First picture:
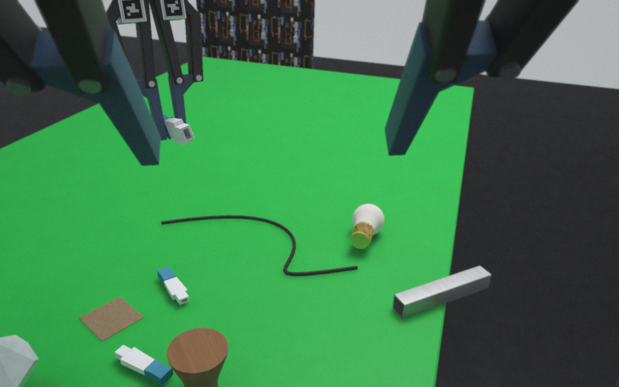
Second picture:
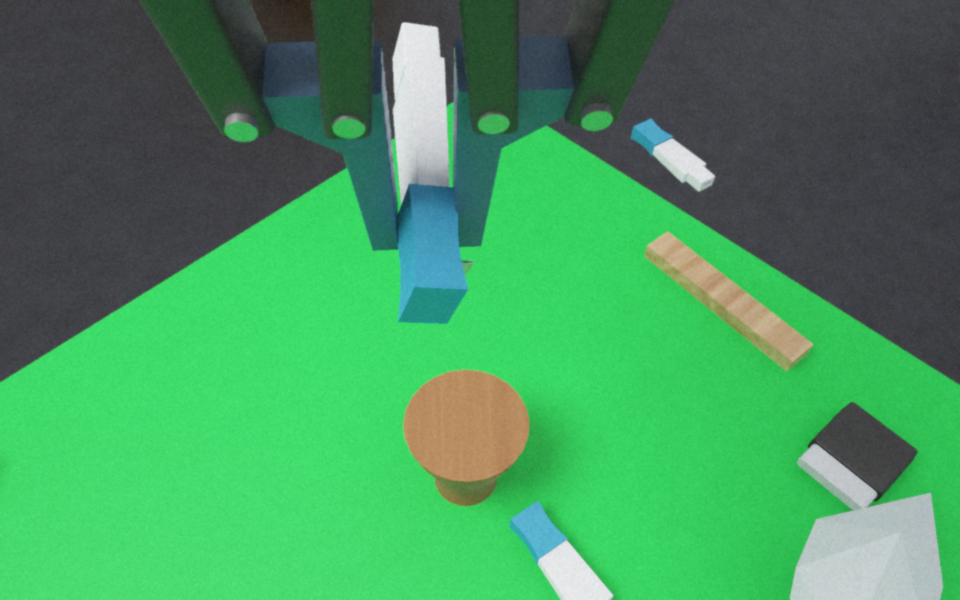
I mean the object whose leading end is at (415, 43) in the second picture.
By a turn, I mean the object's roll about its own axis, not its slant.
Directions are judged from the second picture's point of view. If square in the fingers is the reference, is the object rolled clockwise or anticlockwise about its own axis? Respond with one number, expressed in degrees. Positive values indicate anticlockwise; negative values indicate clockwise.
-14
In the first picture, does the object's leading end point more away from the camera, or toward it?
toward
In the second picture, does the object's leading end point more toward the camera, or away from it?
away
